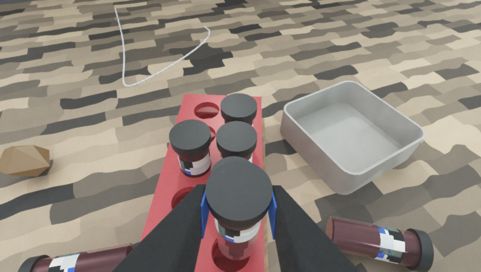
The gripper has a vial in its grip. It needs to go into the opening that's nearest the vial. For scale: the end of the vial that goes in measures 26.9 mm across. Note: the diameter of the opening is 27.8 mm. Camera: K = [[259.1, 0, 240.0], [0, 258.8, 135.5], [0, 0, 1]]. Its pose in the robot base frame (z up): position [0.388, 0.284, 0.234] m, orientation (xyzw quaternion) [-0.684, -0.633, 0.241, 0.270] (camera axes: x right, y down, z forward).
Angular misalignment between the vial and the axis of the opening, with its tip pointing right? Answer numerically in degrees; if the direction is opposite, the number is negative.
-1

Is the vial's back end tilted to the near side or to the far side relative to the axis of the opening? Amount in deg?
Near side, 2°

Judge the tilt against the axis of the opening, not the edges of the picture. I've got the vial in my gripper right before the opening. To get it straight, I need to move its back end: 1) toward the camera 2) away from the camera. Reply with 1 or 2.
2

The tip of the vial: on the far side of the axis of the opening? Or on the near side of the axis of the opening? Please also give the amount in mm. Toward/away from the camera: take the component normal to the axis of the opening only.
Far side, 4.8 mm

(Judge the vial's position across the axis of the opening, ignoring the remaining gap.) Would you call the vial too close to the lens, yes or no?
No

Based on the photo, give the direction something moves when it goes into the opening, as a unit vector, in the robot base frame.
[0.00, 0.00, -1.00]

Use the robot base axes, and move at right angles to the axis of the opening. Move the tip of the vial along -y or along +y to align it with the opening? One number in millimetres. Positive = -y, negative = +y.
4.6

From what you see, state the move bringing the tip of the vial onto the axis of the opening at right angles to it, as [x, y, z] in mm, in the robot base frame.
[4.6, -4.6, 0.0]
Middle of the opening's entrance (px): [231, 251]
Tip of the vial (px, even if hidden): [237, 240]
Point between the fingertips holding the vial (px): [238, 198]
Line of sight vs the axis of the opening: 18°
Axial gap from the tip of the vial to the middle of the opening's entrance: 7.2 mm
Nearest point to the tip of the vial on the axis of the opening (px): [230, 247]
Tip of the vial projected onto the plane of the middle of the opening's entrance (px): [237, 243]
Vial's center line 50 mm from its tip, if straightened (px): [237, 206]
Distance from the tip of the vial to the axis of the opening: 6.5 mm
